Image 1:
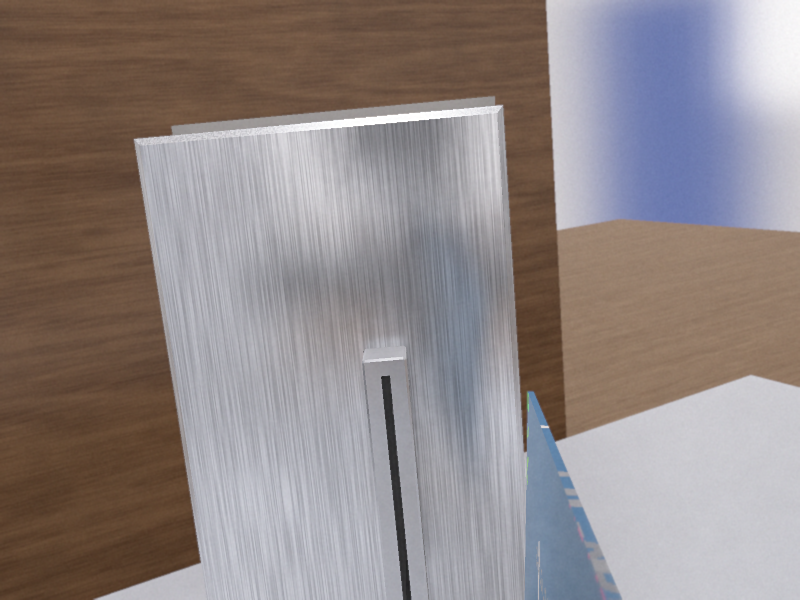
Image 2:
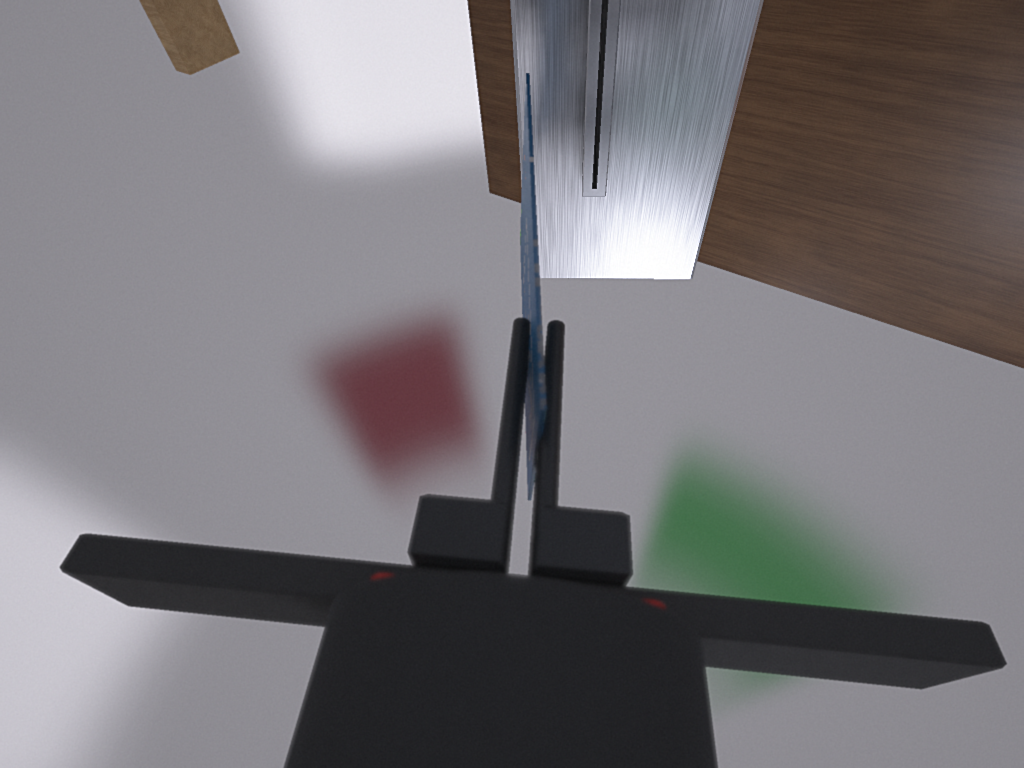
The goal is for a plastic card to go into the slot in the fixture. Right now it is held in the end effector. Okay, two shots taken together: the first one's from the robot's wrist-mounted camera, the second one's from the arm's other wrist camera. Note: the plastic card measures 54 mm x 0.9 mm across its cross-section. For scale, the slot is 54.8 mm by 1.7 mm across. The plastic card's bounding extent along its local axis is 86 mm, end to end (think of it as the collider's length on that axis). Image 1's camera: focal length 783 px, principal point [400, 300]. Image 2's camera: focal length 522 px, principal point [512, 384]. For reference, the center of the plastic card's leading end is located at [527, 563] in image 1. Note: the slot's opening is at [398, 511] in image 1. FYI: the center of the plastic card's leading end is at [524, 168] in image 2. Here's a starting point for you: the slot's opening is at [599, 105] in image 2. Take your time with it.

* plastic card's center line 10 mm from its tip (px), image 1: [531, 588]
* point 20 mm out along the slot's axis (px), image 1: [398, 567]
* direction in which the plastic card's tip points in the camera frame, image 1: [0.11, -0.03, 0.99]
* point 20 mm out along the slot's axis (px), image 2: [600, 138]
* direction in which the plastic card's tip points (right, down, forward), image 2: [-0.02, -0.89, 0.46]
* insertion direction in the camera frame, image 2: [0.09, -0.78, 0.61]
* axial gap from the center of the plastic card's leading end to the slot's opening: 28.0 mm
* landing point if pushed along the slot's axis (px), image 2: [530, 120]
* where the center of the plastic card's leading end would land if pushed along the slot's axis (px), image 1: [504, 484]

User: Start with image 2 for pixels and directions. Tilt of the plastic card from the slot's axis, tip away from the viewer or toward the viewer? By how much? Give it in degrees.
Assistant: 11 degrees toward

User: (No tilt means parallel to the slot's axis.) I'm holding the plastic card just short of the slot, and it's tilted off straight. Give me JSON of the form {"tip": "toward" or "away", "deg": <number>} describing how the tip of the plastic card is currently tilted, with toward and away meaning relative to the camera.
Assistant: {"tip": "toward", "deg": 11}

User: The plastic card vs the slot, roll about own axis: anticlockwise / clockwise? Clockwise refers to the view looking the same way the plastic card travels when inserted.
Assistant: clockwise

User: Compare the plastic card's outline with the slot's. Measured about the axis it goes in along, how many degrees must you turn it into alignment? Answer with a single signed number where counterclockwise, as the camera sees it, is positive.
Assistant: +5 degrees

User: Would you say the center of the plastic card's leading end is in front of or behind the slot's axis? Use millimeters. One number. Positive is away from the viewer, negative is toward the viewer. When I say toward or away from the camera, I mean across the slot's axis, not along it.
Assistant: 5.0

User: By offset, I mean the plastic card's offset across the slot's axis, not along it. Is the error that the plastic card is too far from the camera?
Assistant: Yes

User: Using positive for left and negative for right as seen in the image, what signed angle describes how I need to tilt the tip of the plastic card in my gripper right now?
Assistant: -6°

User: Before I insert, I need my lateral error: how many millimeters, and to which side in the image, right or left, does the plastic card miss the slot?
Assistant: 20.5 mm, left

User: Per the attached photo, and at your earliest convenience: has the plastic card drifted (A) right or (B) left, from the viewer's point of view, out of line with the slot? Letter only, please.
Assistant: B
